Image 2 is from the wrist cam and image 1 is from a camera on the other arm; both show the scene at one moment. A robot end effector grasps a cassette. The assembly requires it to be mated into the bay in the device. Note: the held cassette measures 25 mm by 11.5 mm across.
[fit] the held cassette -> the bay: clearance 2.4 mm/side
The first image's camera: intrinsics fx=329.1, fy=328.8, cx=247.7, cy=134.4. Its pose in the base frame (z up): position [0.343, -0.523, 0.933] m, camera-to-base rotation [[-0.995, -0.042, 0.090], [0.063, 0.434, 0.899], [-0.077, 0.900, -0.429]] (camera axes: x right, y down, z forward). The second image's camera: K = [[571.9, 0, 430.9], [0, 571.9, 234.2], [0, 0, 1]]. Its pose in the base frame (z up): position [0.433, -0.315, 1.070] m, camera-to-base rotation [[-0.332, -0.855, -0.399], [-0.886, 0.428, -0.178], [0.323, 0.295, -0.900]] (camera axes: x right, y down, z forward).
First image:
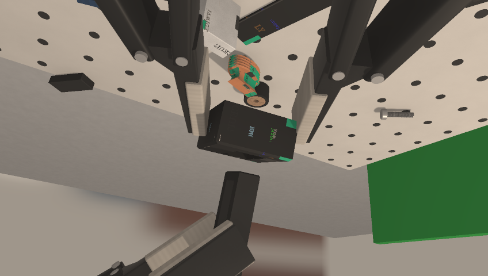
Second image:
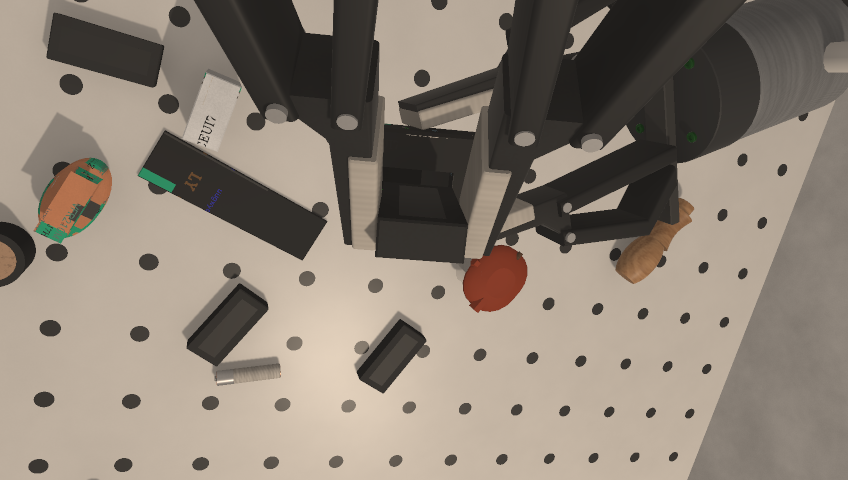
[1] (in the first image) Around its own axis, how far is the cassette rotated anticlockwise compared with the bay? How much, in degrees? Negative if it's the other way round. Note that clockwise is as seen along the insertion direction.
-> 0
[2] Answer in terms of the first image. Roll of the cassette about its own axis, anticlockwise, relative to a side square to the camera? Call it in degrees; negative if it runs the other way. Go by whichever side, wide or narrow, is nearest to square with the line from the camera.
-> -19
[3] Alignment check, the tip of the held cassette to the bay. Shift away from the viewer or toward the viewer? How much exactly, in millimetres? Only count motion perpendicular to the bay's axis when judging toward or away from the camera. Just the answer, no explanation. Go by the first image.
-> 1 mm away
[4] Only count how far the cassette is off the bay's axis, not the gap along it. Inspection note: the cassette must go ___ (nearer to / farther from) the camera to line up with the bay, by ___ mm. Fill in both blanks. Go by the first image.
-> Farther from, 1 mm
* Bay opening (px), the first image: (242, 155)
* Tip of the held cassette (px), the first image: (242, 173)
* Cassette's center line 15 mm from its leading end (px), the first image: (236, 200)
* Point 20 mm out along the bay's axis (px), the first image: (234, 191)
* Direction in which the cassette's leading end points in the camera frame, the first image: [0.19, -0.96, 0.18]
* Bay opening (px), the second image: (412, 190)
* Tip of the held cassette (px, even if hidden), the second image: (416, 199)
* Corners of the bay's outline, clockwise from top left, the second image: (375, 166), (453, 172), (449, 214), (372, 207)
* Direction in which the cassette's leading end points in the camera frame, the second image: [-0.05, -0.27, 0.96]
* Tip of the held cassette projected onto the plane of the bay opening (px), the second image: (416, 194)
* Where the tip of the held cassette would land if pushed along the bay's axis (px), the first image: (245, 156)
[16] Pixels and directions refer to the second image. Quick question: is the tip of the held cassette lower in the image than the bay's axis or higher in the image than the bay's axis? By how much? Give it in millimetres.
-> 2 mm lower
